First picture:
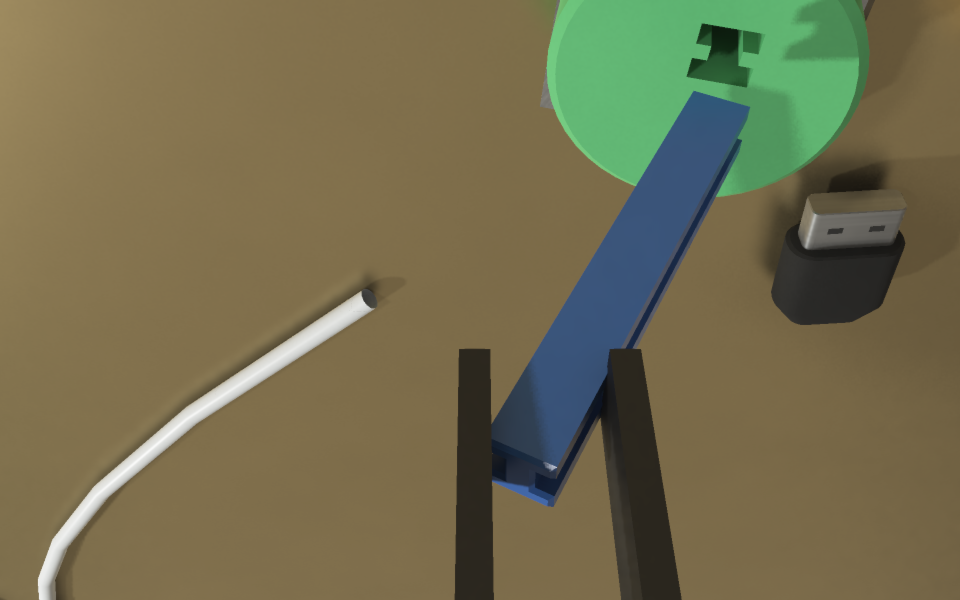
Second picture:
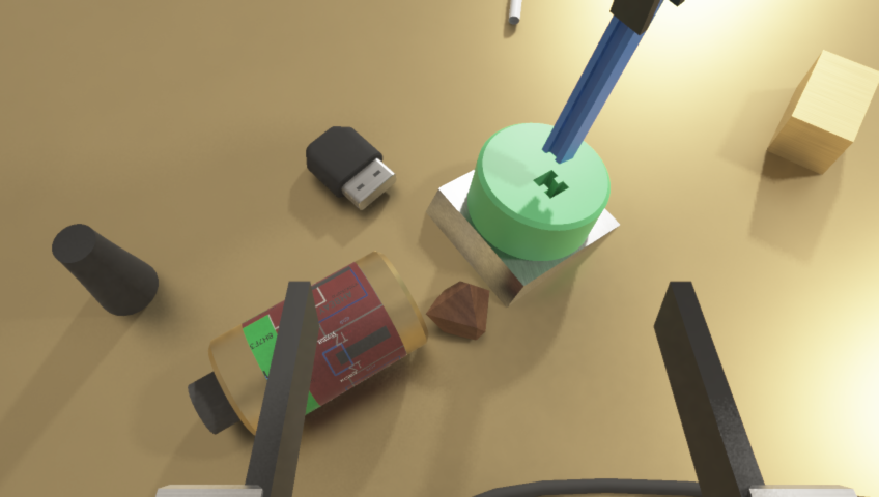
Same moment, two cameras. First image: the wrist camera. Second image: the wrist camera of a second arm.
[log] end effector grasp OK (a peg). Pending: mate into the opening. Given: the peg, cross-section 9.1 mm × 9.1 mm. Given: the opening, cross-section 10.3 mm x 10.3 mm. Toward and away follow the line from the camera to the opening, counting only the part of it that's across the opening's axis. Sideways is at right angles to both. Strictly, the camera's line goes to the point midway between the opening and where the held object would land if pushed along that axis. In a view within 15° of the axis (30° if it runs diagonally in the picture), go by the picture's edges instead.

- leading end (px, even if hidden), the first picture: [717, 119]
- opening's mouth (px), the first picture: [724, 56]
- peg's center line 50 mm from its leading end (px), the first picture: [592, 341]
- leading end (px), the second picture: [556, 155]
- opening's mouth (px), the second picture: [551, 183]
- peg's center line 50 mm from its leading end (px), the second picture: [624, 32]
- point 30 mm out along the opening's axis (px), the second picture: [575, 130]
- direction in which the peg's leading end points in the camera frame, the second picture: [-0.32, 0.69, 0.65]
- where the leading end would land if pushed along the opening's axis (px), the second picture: [546, 178]
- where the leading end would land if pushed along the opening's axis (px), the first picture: [718, 71]

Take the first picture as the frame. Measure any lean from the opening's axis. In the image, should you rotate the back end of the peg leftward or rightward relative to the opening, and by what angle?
Rightward, 18°

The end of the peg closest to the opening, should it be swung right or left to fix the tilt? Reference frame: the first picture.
It should be swung left.

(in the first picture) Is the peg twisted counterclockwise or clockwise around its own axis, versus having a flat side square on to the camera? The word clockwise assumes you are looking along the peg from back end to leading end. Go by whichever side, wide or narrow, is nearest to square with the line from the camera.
counterclockwise

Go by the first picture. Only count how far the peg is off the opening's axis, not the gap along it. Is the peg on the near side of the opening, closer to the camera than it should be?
No

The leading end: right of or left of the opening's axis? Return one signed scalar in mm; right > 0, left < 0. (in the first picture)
-0.9

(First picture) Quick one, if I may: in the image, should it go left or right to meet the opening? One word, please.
right

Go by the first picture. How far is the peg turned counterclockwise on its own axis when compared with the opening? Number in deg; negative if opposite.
5

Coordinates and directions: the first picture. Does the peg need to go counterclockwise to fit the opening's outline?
No

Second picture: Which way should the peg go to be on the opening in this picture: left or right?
right

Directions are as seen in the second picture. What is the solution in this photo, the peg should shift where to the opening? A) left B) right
B

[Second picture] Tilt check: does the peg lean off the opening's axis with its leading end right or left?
left

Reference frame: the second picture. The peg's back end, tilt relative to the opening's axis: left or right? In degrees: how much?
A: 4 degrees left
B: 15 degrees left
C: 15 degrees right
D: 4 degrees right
D
